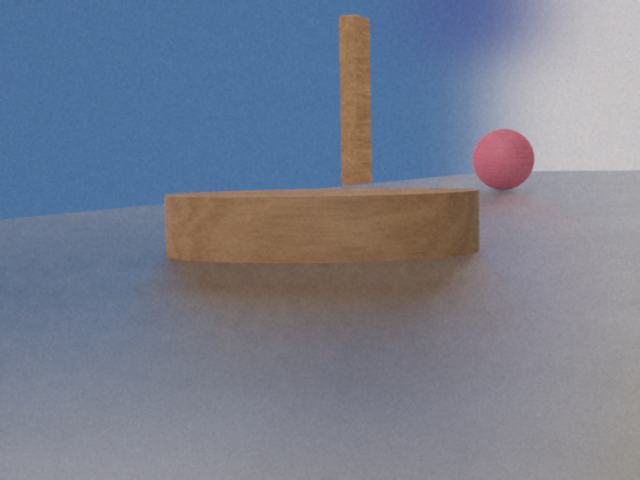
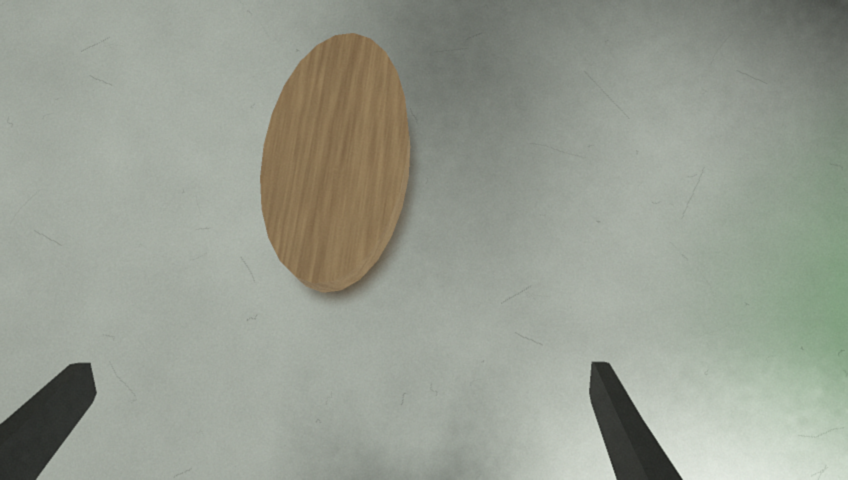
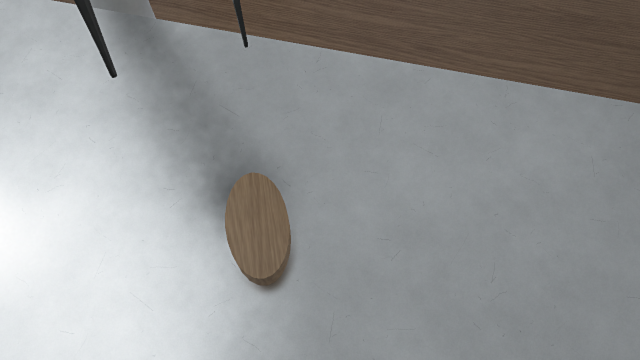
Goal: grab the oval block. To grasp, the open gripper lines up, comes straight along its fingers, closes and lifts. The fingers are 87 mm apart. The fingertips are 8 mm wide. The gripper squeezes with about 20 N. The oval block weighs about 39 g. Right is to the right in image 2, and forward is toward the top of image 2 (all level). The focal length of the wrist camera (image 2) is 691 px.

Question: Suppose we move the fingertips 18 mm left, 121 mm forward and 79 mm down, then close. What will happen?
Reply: The fingers miss it, and close on air.
